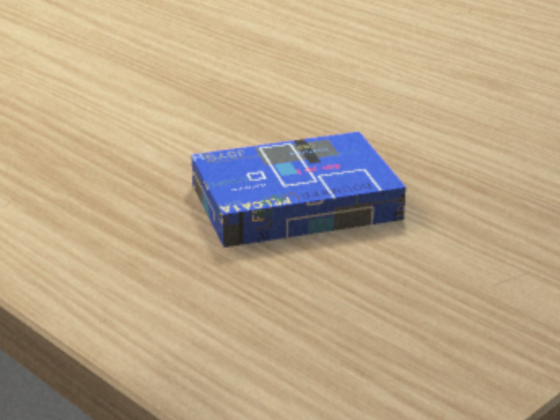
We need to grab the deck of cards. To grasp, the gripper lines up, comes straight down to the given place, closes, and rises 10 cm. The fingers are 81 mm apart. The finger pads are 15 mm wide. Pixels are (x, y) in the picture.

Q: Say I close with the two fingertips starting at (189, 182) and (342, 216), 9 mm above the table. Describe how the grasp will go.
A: A finger hits the deck of cards on the way in.
